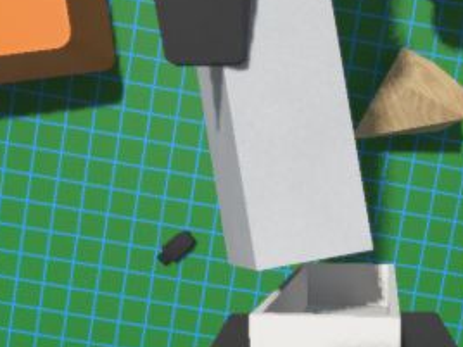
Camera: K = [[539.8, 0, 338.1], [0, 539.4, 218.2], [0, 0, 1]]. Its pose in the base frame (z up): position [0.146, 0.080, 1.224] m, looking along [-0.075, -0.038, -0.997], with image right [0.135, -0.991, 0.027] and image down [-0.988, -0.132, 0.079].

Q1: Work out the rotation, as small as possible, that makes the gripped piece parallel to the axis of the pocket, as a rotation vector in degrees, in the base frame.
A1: [1, -5, -9]
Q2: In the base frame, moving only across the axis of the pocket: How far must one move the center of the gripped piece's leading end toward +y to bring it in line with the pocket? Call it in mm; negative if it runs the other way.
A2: -11.6
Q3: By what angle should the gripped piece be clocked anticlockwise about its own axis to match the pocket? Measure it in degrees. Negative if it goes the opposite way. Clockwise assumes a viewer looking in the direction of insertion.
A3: -22
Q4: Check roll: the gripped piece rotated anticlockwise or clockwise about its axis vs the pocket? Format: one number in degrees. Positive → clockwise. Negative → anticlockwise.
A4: -22
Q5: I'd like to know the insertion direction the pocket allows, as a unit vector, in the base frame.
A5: [-0.99, -0.13, 0.01]
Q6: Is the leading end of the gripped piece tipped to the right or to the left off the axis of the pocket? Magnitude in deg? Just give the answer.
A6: Right, 9°
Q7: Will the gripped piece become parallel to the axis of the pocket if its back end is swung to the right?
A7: Yes
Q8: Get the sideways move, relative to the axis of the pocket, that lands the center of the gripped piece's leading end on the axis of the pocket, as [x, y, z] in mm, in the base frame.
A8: [1.6, -11.6, 1.8]
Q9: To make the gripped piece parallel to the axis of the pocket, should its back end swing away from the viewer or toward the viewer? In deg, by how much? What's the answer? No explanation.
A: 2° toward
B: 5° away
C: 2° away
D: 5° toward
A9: D
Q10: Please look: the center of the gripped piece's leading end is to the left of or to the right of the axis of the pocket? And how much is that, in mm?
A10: Left, 11.7 mm
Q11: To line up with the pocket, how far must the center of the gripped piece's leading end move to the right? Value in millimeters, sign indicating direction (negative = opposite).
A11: 11.7
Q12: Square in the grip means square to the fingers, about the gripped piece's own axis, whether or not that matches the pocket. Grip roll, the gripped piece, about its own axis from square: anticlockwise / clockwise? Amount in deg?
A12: Anticlockwise, 22°
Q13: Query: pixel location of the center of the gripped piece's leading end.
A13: [287, 258]
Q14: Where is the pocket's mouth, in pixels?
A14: [338, 283]
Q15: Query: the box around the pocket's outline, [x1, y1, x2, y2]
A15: [261, 263, 389, 315]
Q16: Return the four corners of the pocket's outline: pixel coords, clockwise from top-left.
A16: [307, 263], [387, 264], [389, 315], [261, 312]
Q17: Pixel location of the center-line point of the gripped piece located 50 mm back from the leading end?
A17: [251, 43]
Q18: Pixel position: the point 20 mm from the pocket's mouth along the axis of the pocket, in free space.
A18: [338, 195]
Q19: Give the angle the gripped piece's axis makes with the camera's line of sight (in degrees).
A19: 88°
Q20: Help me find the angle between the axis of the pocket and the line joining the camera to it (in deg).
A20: 79°
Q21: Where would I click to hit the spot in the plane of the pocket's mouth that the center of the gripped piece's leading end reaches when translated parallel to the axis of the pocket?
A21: [287, 282]
